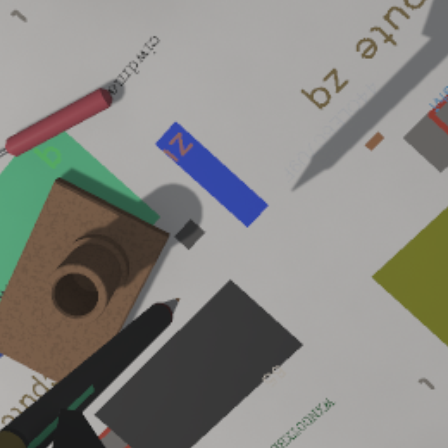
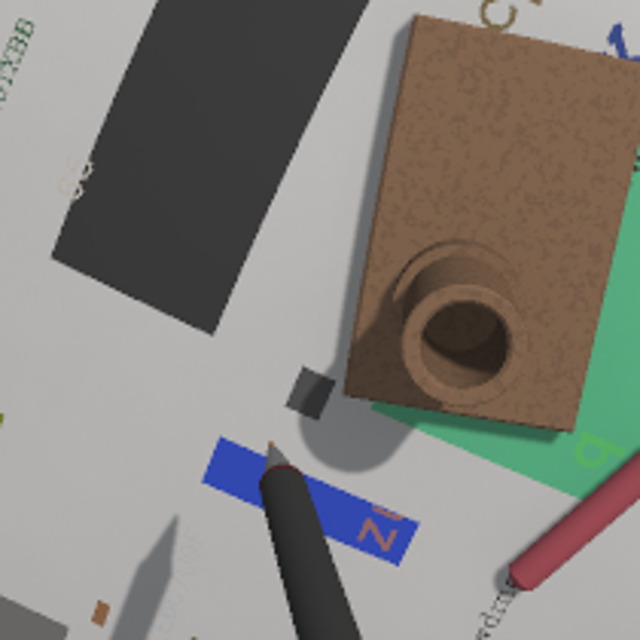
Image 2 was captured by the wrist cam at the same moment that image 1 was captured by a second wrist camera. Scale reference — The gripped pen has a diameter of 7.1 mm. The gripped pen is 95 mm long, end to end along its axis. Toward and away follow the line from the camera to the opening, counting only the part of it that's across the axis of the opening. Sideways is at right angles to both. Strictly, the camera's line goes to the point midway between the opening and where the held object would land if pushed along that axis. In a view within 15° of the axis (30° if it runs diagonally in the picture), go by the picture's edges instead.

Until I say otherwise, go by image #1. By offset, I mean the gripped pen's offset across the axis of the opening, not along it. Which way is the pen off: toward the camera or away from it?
Toward the camera, 18.0 mm.
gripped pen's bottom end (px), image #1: [178, 298]
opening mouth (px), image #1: [75, 295]
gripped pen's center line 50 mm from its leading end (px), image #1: [108, 362]
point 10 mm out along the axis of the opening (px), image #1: [66, 307]
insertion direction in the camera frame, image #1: [0.13, -0.19, 0.97]
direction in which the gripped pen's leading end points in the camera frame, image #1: [0.34, -0.09, 0.94]
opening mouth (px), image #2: [464, 347]
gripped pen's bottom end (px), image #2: [270, 443]
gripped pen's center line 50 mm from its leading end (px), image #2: [318, 605]
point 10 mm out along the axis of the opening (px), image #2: [466, 365]
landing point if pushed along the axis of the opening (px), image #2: [277, 424]
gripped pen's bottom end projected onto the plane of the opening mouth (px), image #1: [181, 288]
